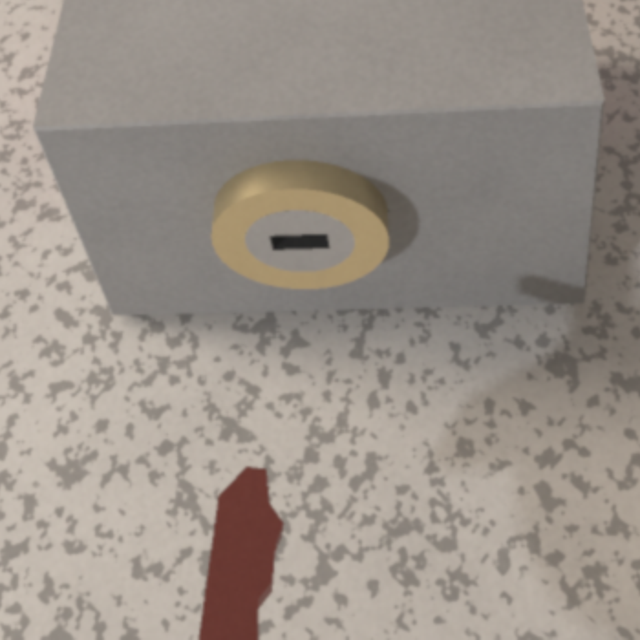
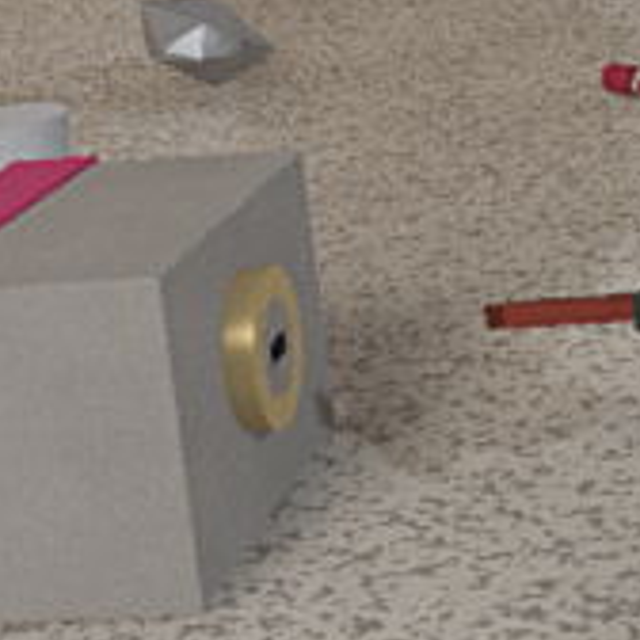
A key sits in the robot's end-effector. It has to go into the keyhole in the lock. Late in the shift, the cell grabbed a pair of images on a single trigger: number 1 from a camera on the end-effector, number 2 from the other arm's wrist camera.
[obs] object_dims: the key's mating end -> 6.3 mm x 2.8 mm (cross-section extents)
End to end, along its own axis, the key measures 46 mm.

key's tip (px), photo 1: (256, 474)
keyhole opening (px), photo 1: (299, 241)
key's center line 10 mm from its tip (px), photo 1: (242, 588)
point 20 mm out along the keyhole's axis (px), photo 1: (294, 415)
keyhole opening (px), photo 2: (278, 347)
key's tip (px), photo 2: (487, 316)
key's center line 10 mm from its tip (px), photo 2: (568, 310)
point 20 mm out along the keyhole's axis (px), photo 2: (437, 338)
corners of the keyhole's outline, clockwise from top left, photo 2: (284, 327), (287, 350), (272, 367), (269, 344)
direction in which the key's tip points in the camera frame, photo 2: [-0.96, 0.11, 0.24]
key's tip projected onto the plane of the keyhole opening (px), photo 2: (267, 329)
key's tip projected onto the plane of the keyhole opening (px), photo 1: (268, 225)
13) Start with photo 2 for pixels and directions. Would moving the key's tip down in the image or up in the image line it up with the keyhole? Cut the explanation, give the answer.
down
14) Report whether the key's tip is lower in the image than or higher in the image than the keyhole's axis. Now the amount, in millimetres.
2 mm higher
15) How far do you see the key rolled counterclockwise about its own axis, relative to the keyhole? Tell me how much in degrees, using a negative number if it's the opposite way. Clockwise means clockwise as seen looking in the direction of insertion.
-9.7
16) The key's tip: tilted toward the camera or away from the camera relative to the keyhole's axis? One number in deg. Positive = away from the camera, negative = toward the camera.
3.9
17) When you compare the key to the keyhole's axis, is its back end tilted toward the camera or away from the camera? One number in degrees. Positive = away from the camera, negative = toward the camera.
-3.9
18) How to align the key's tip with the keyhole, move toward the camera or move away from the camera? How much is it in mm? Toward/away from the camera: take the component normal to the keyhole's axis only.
4 mm away
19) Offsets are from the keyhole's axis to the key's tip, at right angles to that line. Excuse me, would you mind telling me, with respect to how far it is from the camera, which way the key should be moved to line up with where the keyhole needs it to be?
Farther from the camera
